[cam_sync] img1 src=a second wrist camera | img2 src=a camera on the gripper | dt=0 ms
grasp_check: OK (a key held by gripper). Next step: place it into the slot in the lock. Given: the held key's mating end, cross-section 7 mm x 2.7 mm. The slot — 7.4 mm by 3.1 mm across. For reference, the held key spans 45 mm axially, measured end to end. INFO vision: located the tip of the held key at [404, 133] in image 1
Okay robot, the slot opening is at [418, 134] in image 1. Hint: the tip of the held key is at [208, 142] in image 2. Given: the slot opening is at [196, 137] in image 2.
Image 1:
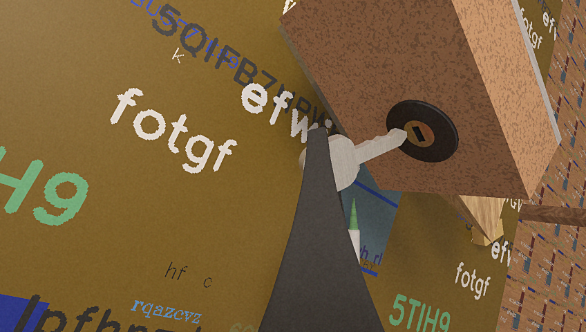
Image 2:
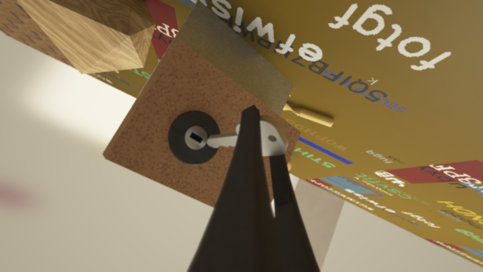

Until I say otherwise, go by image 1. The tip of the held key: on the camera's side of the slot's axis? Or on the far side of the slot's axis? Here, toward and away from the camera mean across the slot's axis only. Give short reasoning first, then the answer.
Image 1: tip at [404, 133], slot at [418, 134]
Image 2: tip at [208, 142], slot at [196, 137]
Let g be the gap along the axis, d the offset away from image 1's camera, and s the offset to the right in image 1
s ≈ -4.3 mm
In image 1 it looks 2.9 mm out along the axis: 0.73 g + 0.68 d + 0.01 s = 2.9
In image 2 it looks 2.3 mm across the axis (down is positive): -0.99 d + 0.12 s = 2.3
Solving: g = 6.7 mm, d = -2.8 mm
Answer: Camera's side
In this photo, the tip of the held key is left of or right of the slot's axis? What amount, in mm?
4.3 mm left
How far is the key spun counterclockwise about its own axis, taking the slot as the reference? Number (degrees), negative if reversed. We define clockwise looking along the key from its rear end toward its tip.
-17
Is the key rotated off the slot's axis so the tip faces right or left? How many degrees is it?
21° right
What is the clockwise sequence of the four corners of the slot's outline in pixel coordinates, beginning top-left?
[411, 126], [418, 126], [425, 141], [419, 141]
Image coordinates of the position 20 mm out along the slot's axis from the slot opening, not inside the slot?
[392, 165]
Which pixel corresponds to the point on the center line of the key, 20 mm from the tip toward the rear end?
[361, 152]
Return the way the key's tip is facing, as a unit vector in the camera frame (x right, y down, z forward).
[0.89, -0.38, 0.26]
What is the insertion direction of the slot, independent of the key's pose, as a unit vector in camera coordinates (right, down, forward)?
[0.66, -0.63, 0.41]
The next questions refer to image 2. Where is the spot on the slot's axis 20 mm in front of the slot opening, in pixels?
[211, 138]
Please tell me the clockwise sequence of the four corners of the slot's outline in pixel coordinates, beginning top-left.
[192, 131], [203, 138], [200, 143], [189, 137]
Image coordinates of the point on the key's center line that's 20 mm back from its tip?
[237, 139]
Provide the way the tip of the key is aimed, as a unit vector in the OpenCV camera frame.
[-0.78, 0.09, 0.62]
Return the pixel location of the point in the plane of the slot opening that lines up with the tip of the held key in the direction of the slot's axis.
[204, 142]
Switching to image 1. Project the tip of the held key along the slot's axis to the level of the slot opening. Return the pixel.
[413, 123]
